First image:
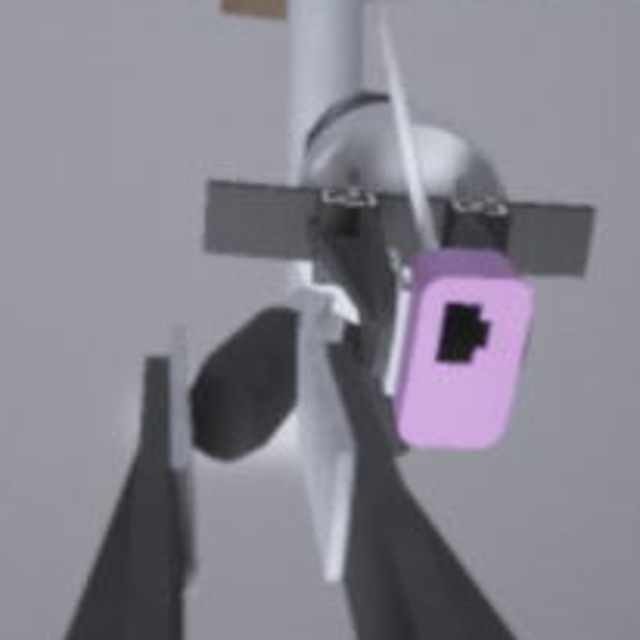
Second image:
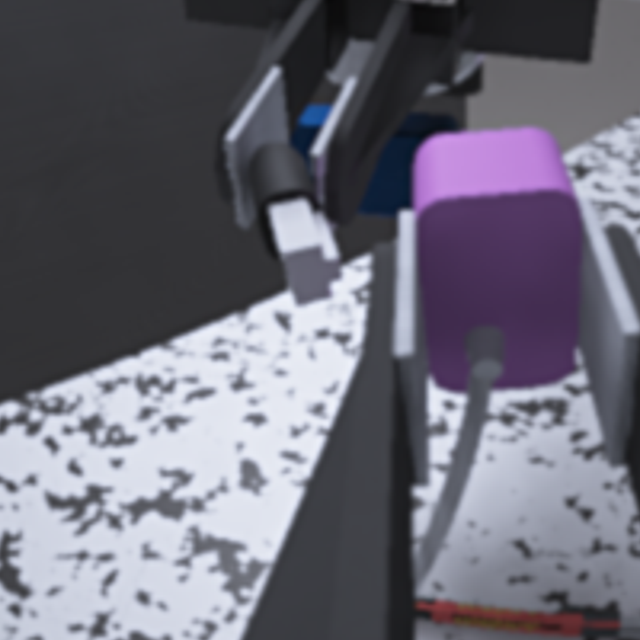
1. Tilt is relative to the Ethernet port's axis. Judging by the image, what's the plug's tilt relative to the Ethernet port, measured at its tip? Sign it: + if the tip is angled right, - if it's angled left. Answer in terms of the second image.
18°
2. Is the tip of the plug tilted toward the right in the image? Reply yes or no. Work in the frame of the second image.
yes
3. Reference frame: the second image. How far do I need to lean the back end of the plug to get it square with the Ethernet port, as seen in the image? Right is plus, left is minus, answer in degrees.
18°
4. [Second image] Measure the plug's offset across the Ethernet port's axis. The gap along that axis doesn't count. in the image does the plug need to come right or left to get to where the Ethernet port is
right
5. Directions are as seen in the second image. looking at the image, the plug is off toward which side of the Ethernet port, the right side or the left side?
the left side
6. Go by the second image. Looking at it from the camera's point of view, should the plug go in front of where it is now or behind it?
front
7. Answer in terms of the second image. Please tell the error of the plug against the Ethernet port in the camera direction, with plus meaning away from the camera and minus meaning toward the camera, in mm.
+5.6 mm
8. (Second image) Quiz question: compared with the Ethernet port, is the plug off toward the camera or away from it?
Away from it
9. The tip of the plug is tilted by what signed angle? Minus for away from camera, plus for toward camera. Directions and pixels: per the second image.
+2°
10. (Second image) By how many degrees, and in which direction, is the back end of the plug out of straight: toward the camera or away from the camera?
2°, away from the camera
